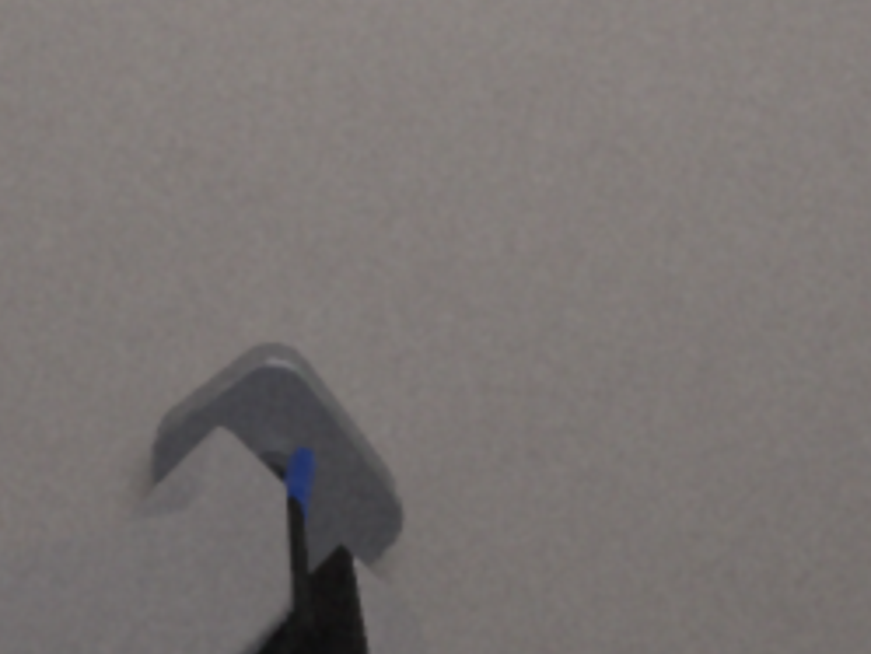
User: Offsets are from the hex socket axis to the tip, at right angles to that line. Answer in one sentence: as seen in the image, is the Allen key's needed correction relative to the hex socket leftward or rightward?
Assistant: Its needed correction is leftward.
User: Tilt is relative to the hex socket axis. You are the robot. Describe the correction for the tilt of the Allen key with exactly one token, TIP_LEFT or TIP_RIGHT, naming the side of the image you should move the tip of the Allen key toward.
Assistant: TIP_LEFT
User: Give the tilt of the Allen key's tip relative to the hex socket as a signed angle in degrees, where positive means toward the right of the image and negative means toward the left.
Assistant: +6°
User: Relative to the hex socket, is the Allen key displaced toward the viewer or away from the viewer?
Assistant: Toward the viewer
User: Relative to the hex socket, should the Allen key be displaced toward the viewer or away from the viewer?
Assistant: Away from the viewer
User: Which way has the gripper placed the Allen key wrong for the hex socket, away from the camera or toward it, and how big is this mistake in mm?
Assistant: Toward the camera, 2.5 mm.
